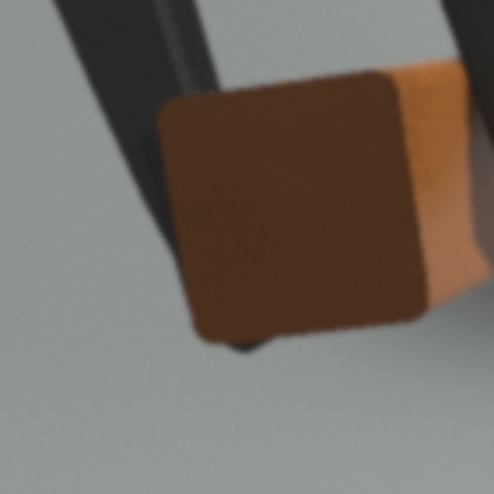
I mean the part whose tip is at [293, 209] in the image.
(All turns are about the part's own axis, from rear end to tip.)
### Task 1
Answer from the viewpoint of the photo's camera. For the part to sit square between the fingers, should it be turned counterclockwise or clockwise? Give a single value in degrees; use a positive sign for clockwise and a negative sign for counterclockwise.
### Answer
-20

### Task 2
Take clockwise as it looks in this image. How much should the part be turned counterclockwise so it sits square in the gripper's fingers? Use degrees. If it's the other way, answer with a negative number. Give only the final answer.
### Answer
20
